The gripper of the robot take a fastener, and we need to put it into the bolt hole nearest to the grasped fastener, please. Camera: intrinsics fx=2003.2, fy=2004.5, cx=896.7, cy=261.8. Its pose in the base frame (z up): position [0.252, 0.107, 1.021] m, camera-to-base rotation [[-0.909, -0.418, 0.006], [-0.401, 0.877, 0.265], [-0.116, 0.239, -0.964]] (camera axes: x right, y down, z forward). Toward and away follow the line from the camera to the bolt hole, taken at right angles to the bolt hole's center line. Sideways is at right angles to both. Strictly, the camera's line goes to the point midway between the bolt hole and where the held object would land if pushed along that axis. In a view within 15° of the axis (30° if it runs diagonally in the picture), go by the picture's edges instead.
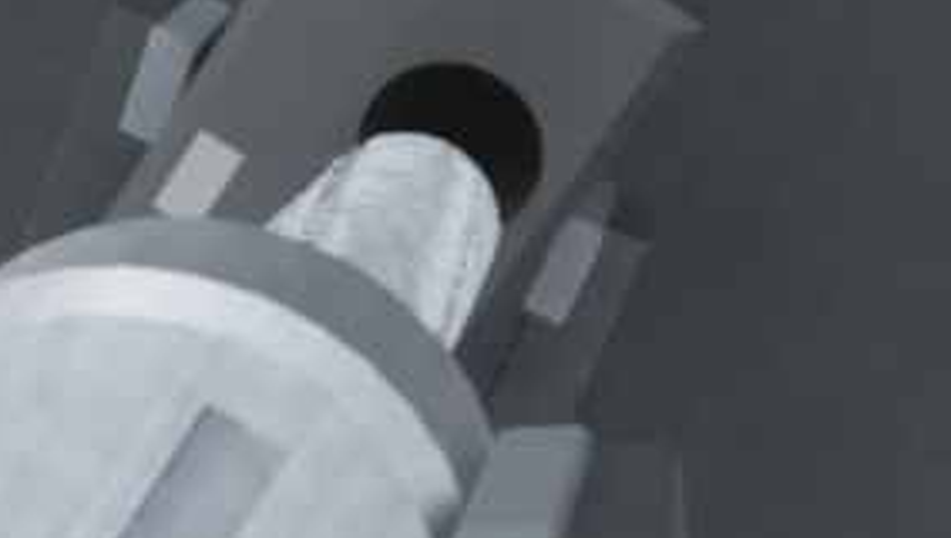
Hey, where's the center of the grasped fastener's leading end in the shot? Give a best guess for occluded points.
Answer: (409, 219)
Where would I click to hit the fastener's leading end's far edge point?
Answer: (369, 289)
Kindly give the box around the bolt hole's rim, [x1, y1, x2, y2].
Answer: [357, 61, 543, 239]
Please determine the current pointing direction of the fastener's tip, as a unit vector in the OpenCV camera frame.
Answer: [-0.10, -0.21, 0.97]
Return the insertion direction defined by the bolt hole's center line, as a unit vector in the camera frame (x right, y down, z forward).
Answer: [-0.06, -0.32, 0.95]
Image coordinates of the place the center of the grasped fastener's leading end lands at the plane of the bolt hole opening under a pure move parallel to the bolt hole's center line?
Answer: (417, 205)
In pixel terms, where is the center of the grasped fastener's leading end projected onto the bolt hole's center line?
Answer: (443, 165)
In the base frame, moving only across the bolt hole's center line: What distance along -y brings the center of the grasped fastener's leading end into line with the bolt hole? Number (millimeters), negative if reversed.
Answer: +7.2
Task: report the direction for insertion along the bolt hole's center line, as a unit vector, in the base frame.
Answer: [0.20, 0.00, -0.98]
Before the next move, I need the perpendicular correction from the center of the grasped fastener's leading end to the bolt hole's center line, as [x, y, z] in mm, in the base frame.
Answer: [-1.3, -7.2, -0.3]
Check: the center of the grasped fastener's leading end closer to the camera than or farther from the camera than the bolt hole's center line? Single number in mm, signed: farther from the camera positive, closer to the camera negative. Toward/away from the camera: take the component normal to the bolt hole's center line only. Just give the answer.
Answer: +7.4
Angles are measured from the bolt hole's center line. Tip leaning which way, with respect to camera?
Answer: Away from the camera.
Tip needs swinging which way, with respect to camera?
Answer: Toward the camera.
